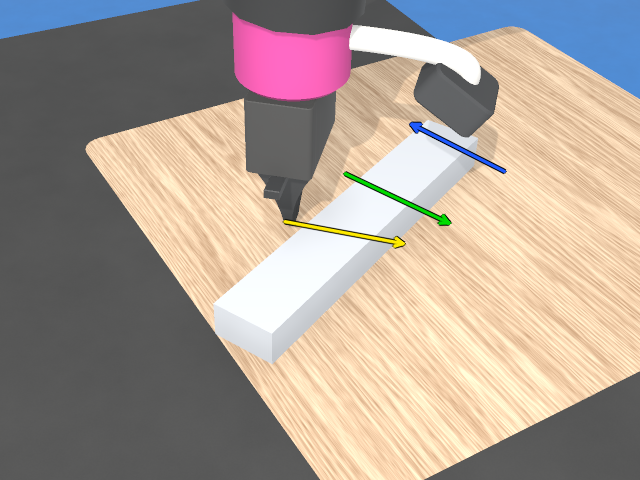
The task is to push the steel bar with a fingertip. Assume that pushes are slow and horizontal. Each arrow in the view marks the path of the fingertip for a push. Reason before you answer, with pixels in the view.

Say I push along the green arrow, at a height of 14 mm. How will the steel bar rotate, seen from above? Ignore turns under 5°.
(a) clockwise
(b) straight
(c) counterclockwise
Center of mass: (360, 225)
Path: (345, 173) to (448, 222)
Looking along the push, its line passes 36 mm left of the center of mass.
Pushing on the left turns it clockwise.
Answer: a
